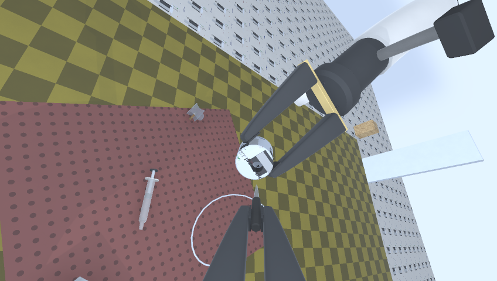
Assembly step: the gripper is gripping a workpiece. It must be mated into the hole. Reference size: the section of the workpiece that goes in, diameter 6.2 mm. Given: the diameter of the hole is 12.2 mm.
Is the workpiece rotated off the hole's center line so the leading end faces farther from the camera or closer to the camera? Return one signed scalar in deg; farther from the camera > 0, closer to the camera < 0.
2.5
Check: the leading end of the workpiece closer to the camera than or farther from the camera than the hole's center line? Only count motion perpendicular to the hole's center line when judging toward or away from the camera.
farther
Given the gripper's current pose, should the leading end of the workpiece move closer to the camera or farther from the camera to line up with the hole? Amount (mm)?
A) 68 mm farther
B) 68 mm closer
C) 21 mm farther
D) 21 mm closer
D
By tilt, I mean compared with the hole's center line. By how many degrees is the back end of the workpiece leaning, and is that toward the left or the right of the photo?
2.3°, toward the right.
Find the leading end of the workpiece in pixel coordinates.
(256, 185)
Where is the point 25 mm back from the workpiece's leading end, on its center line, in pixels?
(256, 197)
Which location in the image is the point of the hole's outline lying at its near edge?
(257, 161)
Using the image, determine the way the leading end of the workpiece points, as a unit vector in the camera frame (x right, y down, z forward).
[0.05, -0.29, 0.96]
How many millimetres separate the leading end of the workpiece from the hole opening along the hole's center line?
0 mm
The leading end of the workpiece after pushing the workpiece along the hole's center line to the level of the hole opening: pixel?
(256, 185)
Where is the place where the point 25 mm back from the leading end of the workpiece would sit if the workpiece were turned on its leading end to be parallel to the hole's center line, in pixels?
(255, 198)
